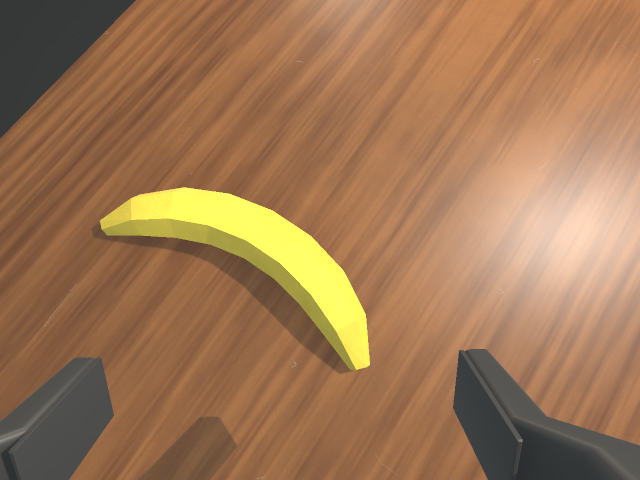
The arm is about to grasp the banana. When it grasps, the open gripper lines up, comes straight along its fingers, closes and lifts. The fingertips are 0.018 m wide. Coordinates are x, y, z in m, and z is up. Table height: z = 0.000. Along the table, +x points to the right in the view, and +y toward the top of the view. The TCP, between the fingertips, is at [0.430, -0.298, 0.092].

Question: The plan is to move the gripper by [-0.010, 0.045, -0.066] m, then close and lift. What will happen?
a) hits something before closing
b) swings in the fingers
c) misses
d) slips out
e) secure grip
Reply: d
